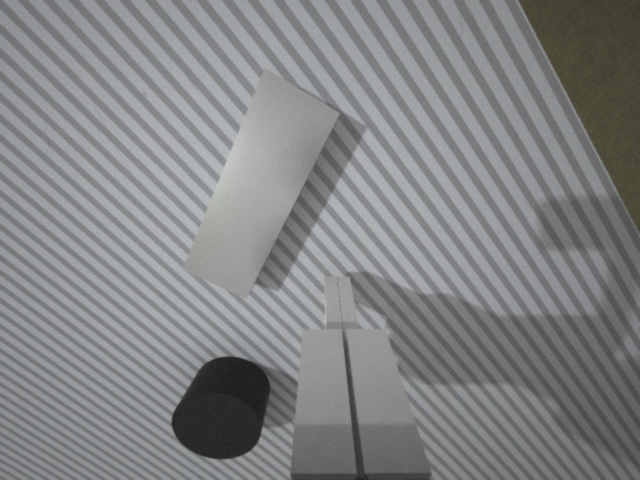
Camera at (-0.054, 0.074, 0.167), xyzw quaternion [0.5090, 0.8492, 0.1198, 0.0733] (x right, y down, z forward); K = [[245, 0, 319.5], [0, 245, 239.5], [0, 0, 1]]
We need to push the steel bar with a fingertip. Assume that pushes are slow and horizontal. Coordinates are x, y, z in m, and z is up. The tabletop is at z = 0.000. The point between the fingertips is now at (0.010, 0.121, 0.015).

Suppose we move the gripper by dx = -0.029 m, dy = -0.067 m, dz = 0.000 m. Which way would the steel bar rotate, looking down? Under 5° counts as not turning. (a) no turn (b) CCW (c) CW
a

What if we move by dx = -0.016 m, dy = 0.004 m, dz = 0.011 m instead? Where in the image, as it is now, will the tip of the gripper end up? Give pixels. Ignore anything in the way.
(355, 278)

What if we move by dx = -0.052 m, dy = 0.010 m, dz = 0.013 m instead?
(395, 235)

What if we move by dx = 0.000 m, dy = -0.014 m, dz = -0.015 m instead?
(318, 270)
